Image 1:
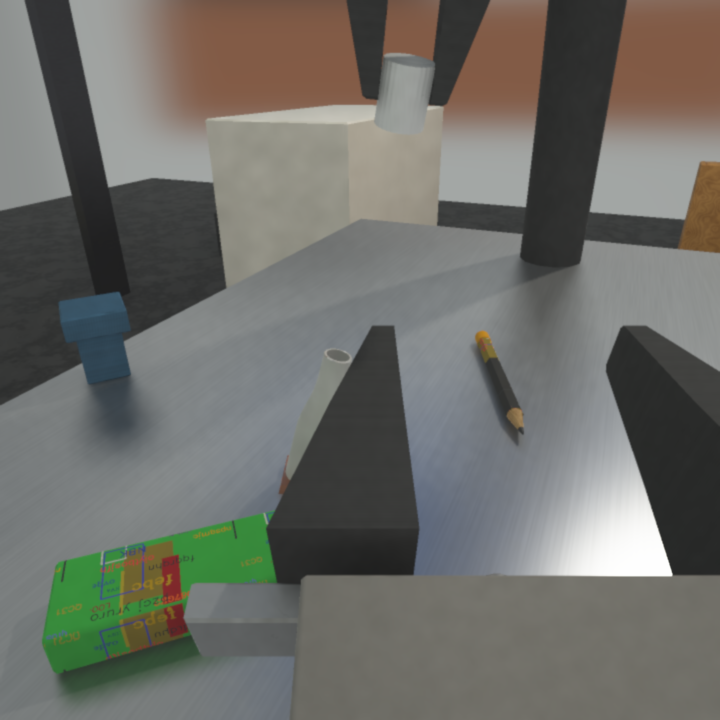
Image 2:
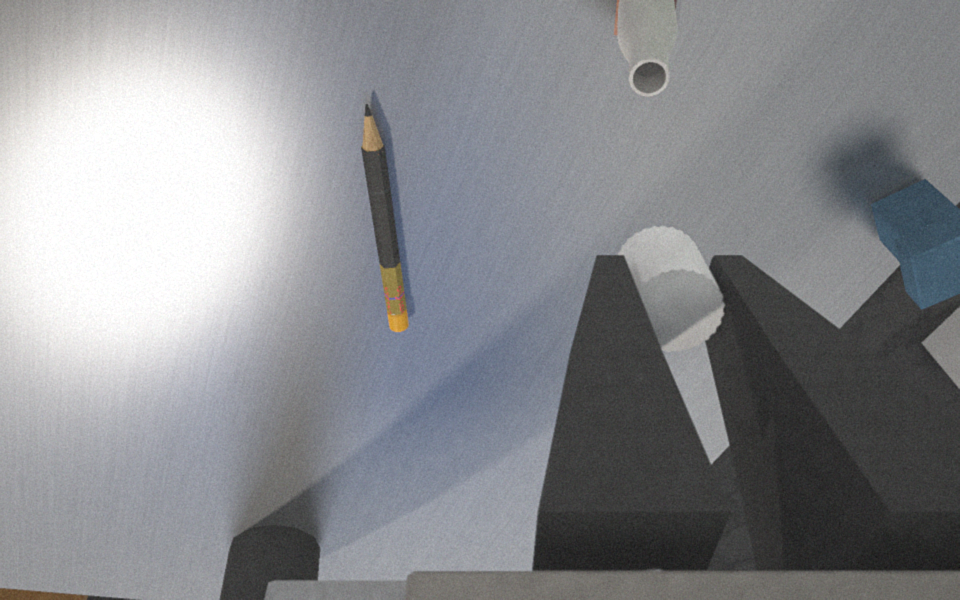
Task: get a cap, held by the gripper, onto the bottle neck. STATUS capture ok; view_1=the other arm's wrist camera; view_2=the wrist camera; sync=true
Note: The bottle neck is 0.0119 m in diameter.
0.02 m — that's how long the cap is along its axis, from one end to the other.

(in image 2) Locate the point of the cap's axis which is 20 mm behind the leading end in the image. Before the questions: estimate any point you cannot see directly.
[675, 311]
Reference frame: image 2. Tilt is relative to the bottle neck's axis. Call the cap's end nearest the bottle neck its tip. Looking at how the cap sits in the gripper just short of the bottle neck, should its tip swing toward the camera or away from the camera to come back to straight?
Its tip should swing 12° toward the camera.
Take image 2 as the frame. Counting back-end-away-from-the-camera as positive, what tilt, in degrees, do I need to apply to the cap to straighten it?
12 degrees
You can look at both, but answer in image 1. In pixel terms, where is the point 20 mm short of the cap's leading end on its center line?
[409, 61]
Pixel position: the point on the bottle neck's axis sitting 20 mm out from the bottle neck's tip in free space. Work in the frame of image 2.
[650, 107]
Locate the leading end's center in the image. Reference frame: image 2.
[657, 264]
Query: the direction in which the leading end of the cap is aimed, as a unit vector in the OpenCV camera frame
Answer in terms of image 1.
[-0.13, 0.75, 0.64]
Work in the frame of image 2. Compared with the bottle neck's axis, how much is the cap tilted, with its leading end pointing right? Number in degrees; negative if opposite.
-8
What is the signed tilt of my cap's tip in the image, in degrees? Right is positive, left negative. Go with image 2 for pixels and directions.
-8°
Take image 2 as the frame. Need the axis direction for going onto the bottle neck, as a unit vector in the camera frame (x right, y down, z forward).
[0.16, -0.65, 0.75]
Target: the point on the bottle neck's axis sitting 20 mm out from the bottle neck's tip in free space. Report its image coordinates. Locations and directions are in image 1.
[349, 311]
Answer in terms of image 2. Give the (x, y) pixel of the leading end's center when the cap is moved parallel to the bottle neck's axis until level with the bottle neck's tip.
[648, 81]
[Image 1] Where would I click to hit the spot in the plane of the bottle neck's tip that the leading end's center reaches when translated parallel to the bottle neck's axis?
[338, 354]
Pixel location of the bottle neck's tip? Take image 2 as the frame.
[649, 77]
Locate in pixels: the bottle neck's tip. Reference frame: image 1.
[338, 355]
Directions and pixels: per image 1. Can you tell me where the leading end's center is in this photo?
[398, 125]
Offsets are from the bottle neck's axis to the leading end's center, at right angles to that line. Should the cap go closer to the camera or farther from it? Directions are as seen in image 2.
Closer
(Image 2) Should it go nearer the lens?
Yes
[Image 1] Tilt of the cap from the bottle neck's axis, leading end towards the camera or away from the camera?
away
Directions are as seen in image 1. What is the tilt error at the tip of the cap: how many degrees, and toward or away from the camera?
14° away from the camera
